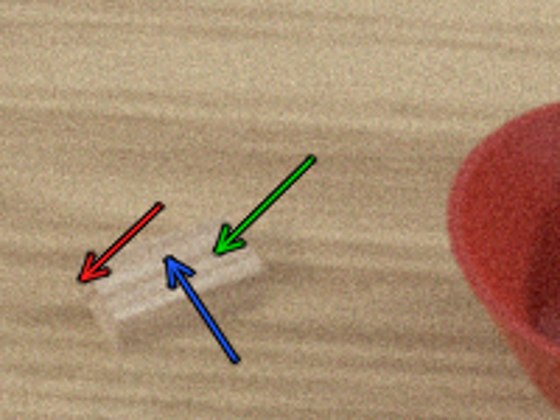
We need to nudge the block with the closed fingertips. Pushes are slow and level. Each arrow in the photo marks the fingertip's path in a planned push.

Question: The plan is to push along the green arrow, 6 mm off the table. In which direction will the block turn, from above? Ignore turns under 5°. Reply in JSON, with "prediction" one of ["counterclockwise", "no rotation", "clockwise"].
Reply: {"prediction": "no rotation"}
